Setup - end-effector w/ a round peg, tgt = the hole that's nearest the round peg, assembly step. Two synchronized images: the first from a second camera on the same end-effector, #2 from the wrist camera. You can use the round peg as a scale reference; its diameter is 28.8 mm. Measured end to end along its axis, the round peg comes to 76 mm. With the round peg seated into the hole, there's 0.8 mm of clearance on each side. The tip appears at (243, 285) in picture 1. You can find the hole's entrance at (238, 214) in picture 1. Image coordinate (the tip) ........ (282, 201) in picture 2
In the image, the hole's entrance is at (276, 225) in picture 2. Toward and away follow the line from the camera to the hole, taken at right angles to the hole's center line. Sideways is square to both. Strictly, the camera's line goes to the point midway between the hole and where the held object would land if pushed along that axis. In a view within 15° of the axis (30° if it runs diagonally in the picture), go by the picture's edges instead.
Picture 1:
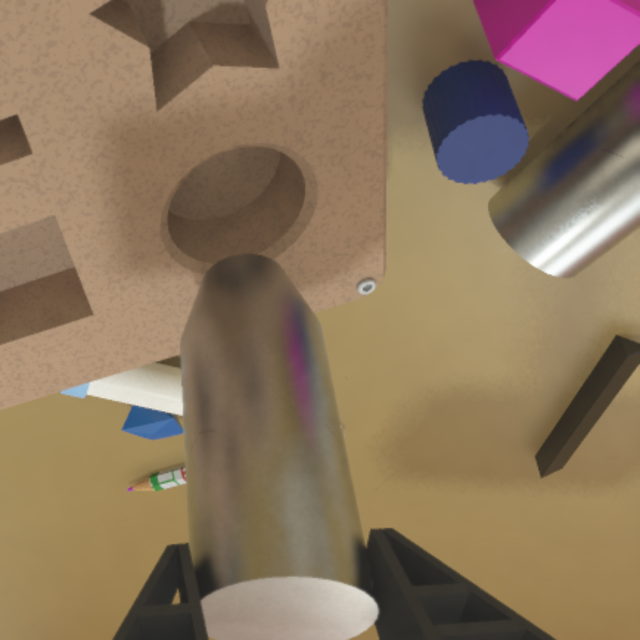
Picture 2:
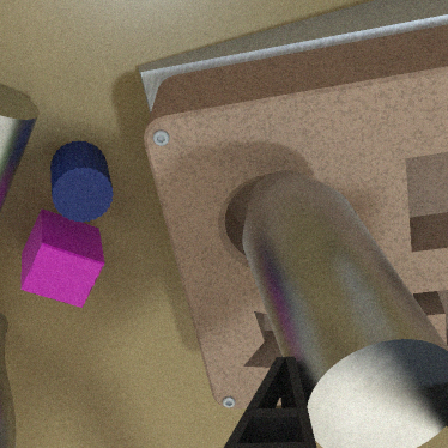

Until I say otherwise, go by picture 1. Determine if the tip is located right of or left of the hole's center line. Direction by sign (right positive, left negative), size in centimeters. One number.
-0.54

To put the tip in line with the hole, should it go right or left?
Right

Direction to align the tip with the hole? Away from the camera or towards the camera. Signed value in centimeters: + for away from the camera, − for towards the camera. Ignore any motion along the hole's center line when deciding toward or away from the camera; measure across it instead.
-1.20

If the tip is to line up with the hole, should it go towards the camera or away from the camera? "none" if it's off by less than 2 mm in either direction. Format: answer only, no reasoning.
Towards

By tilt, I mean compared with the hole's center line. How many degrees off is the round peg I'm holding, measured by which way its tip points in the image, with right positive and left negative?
11°

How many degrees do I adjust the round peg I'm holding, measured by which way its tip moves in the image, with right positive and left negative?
-11°
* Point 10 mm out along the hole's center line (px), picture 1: (252, 242)
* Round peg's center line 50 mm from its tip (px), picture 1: (266, 478)
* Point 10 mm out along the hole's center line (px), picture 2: (278, 244)
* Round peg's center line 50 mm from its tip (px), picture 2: (339, 313)
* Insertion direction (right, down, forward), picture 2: [0.09, -0.52, 0.85]
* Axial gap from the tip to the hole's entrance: 0.84 cm
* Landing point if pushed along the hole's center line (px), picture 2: (281, 186)
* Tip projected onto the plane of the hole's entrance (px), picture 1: (232, 261)

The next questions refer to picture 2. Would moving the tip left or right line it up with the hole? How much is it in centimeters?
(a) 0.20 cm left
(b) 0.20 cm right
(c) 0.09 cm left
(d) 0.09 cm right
a

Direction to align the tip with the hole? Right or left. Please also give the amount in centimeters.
Left, 0.20 cm
